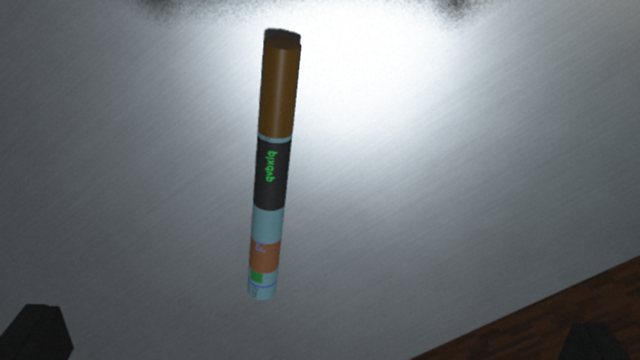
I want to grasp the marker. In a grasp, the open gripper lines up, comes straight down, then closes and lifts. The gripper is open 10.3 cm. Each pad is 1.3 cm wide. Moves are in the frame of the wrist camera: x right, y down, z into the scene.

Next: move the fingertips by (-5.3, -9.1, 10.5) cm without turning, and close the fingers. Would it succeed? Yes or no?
Yes

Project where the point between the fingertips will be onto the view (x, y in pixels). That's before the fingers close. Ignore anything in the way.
(190, 38)

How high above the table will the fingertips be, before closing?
0.4 cm

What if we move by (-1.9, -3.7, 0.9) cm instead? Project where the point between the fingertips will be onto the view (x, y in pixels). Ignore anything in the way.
(233, 158)

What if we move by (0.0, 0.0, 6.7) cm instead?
(317, 273)
